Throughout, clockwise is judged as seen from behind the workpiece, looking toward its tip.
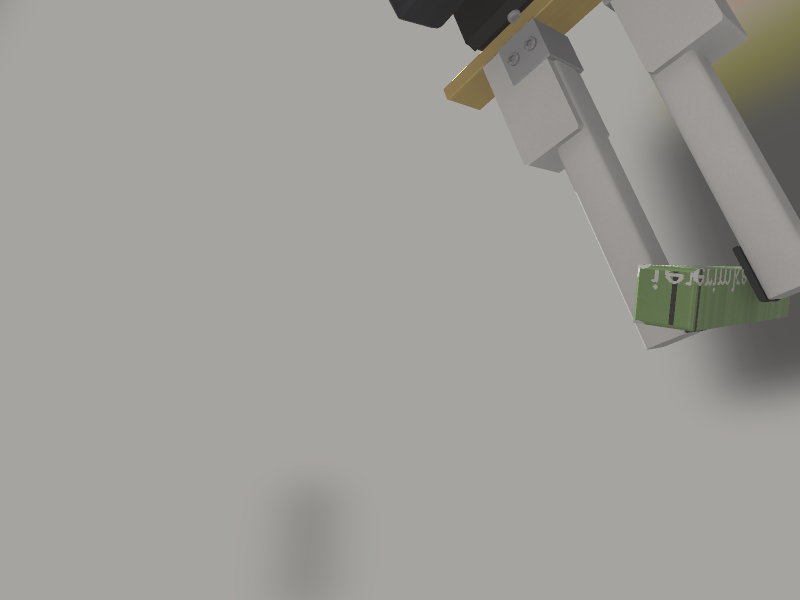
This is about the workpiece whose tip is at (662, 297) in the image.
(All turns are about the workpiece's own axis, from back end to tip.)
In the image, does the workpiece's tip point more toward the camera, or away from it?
Toward

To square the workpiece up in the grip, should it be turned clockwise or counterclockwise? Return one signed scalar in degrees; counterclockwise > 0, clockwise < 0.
-31.4
